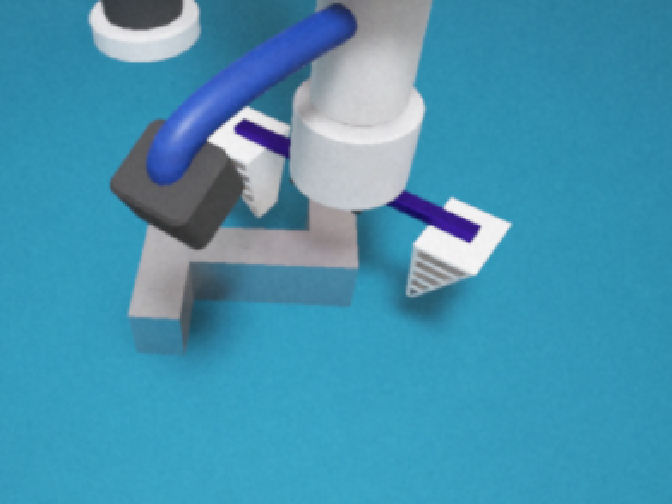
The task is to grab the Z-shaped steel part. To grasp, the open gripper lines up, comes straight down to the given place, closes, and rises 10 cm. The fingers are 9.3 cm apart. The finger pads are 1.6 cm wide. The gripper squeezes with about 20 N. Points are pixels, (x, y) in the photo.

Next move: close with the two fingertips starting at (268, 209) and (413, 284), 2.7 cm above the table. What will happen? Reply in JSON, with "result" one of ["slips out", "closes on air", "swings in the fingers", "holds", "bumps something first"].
{"result": "slips out"}
